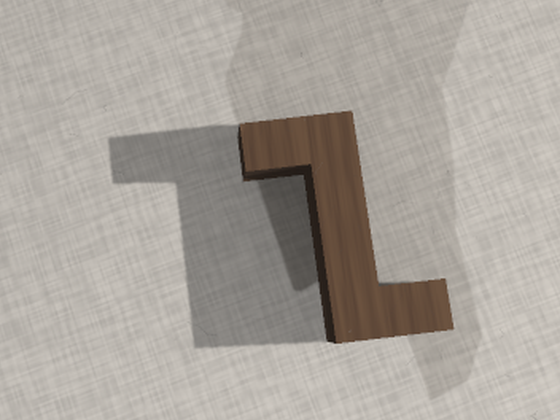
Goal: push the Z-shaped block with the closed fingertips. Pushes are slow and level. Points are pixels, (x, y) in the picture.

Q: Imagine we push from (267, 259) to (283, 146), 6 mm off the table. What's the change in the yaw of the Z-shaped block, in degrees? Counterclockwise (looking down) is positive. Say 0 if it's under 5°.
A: -27
